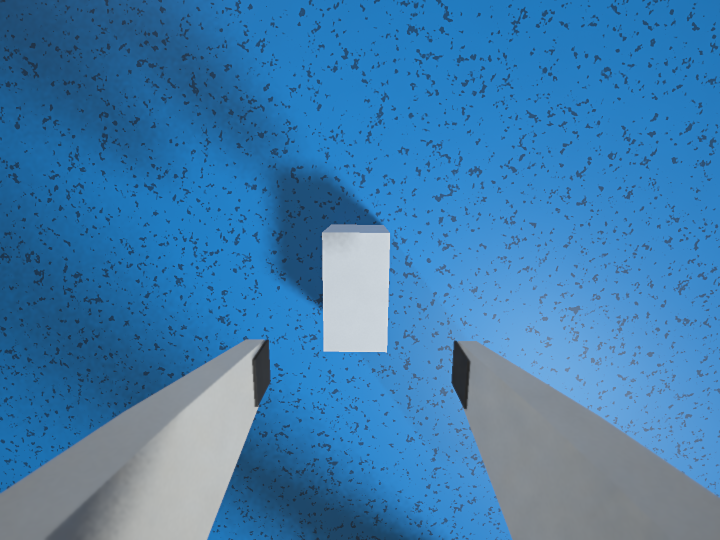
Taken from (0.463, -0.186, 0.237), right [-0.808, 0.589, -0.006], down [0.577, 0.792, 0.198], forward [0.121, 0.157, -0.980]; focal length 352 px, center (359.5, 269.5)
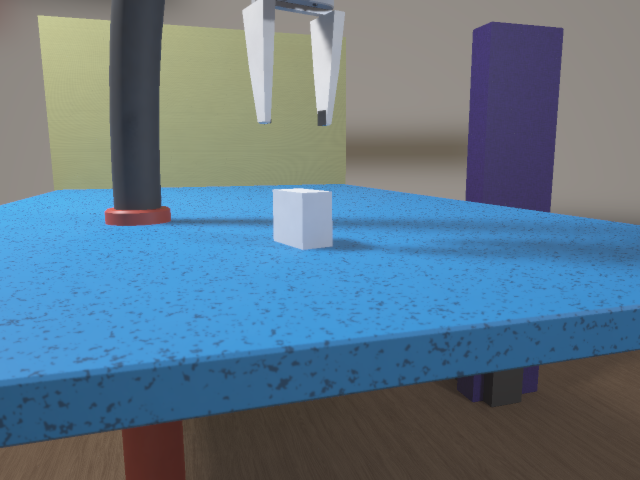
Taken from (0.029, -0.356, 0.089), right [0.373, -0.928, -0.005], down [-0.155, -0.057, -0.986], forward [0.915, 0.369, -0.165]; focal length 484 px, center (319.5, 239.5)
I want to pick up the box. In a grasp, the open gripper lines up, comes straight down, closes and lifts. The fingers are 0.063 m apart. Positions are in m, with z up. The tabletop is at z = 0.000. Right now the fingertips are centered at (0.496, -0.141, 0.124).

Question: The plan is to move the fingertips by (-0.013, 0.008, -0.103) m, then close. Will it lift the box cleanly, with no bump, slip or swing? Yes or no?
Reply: No

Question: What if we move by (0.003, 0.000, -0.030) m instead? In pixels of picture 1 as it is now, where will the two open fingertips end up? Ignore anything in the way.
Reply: (283, 332) and (429, 333)

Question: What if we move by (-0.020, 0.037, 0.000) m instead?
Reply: (378, 408) and (556, 409)

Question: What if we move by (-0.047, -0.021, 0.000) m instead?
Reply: (342, 232) and (539, 233)

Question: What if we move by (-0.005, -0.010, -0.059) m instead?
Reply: (294, 286) and (419, 287)

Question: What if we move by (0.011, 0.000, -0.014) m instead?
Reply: (256, 360) and (418, 361)

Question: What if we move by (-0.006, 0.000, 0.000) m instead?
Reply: (284, 350) and (468, 351)

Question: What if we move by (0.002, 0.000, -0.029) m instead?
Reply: (283, 332) and (431, 333)

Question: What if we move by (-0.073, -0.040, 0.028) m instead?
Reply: (376, 104) and (657, 105)
